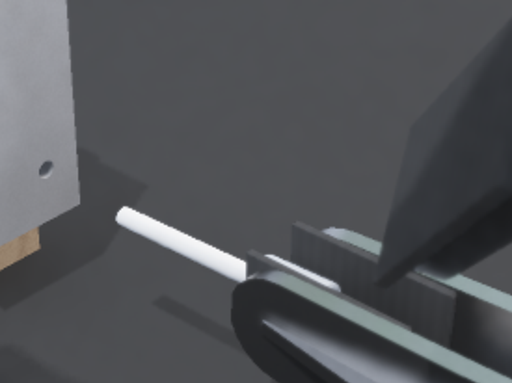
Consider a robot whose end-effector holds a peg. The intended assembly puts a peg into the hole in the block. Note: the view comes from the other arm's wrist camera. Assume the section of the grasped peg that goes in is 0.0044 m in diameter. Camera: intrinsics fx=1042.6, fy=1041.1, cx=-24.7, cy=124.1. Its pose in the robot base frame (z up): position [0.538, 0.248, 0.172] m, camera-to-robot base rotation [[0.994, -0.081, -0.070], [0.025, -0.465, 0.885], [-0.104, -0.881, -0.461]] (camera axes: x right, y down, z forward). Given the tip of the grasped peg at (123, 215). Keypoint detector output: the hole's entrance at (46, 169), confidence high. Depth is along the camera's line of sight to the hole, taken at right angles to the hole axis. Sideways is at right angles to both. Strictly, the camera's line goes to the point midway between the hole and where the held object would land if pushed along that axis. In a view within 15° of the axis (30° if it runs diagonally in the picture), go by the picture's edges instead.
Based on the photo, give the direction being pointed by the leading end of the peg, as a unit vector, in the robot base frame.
[-0.67, 0.75, 0.00]
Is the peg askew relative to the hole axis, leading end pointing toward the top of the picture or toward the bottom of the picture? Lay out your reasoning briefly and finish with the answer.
Leading end at (123, 215)
30 mm back along its center line: (228, 265)
If it were straight, that would be at (223, 269)
The difference has a component of 5.1 px toward the top of the picture
At about 4.72 px/mm, that's 5.1 / 4.72 = 1.1 mm
Its back end leans asin(1.1 / 30) = 2° that way, so its leading end points toward the bottom of the picture
=> Down
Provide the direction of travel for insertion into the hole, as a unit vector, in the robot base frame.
[-0.63, 0.78, 0.00]
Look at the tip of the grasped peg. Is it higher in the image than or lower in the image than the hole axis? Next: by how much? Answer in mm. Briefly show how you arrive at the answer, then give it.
Leading end at (123, 215), hole at (46, 169)
Gap along the axis ≈ 27.0 mm
Pushed straight in, it lands at (47, 175)
Its miss has a component of 5.1 px toward the bottom of the picture
Scale that way ≈ 3.98 px/mm
Offset = 5.1 / 3.98 = 1.3 mm
=> Lower, 1.3 mm
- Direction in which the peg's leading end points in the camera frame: [-0.64, -0.29, 0.71]
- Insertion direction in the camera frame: [-0.60, -0.31, 0.73]
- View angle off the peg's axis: 54 deg
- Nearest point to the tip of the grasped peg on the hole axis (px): (122, 209)
